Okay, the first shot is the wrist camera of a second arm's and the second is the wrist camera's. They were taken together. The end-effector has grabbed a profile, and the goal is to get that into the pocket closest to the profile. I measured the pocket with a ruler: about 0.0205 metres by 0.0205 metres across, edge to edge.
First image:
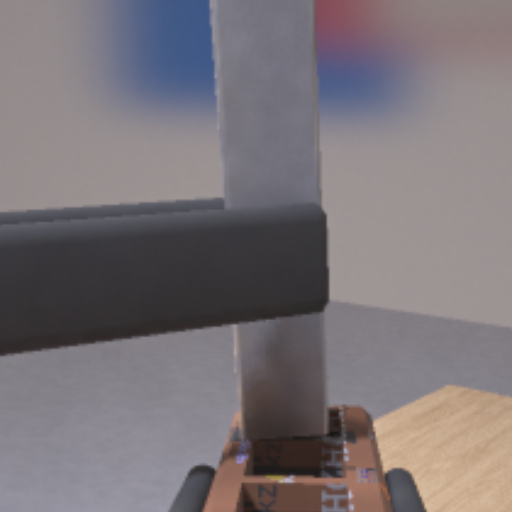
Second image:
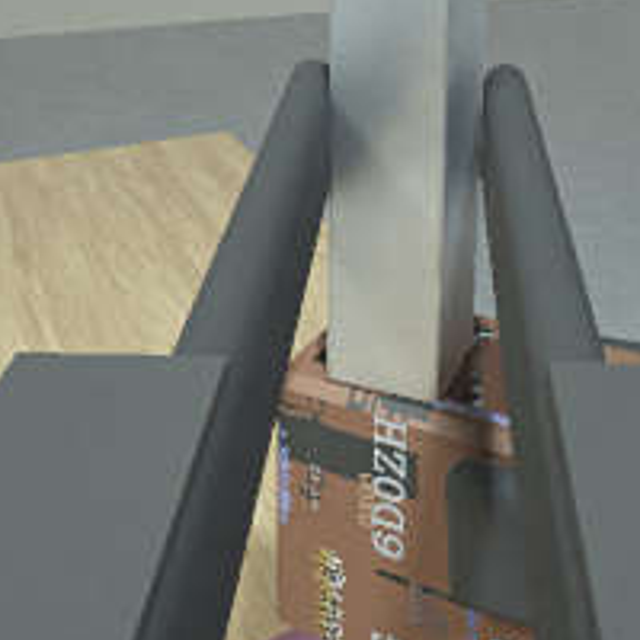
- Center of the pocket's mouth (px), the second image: [391, 345]
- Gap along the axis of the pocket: 1.1 mm

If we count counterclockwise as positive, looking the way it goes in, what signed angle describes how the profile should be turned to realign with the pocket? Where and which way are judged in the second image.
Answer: -6°

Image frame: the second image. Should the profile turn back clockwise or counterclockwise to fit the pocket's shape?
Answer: clockwise

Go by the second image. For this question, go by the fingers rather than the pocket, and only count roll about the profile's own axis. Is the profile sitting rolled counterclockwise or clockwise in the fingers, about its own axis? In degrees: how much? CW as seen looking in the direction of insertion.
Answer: 19° clockwise
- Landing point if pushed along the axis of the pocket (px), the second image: [402, 361]
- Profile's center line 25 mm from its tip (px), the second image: [405, 219]
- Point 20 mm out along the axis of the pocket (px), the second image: [393, 237]
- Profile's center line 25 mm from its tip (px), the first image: [277, 318]
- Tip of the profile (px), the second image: [402, 355]

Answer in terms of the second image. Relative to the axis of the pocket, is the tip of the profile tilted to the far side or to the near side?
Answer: Far side

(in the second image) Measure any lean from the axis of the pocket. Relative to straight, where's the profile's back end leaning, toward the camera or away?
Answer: It's leaning toward the camera.

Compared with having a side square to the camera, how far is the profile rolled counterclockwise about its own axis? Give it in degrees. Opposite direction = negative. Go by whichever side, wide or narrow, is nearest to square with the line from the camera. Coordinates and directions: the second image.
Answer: -20
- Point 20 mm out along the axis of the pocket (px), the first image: [300, 340]

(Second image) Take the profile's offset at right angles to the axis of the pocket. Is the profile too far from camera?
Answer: No

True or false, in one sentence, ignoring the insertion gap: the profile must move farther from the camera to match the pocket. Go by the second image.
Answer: True, it must move farther from the camera.
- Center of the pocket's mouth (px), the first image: [298, 421]
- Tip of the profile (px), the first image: [282, 421]
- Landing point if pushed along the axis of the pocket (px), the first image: [282, 426]

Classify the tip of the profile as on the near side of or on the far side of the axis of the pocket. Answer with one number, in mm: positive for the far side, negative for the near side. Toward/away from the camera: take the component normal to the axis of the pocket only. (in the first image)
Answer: -3.8

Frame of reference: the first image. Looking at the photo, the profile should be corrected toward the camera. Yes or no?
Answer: No
